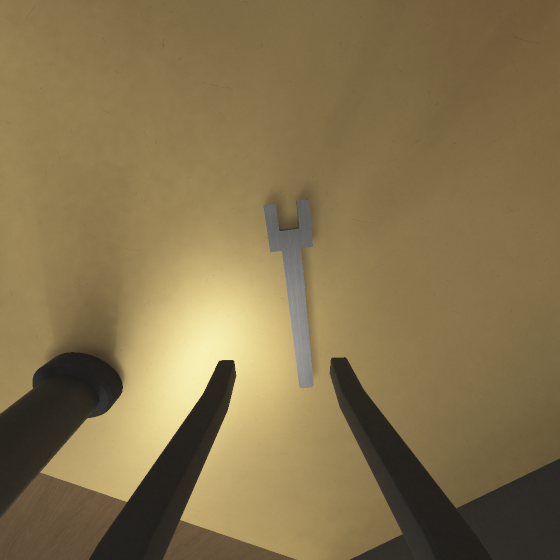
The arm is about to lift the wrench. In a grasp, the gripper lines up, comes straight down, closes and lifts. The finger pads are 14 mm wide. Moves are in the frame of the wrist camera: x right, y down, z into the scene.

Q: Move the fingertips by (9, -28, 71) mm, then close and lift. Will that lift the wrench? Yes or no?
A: No
